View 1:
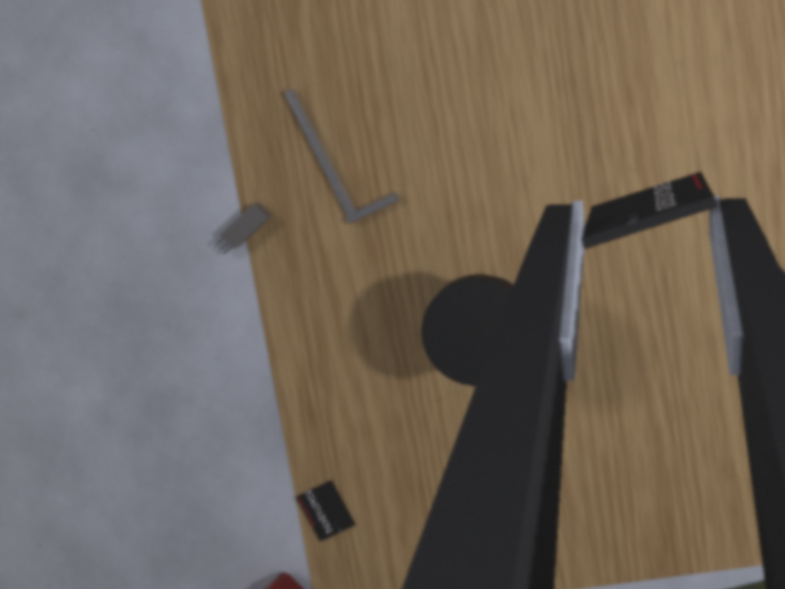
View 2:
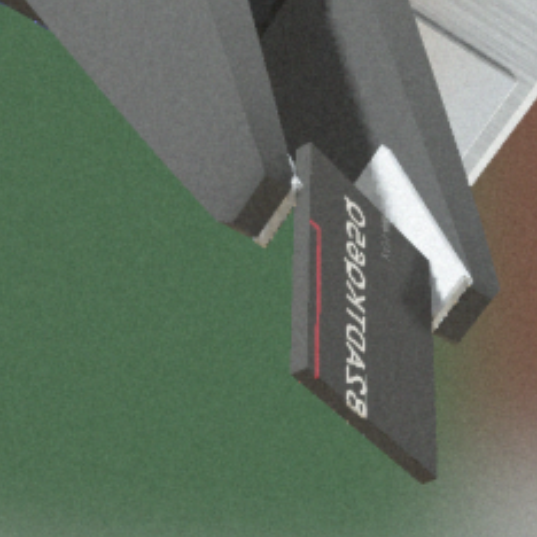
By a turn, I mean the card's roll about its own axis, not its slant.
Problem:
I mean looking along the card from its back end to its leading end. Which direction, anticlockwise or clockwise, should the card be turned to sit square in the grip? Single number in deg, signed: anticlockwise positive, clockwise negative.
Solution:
-16
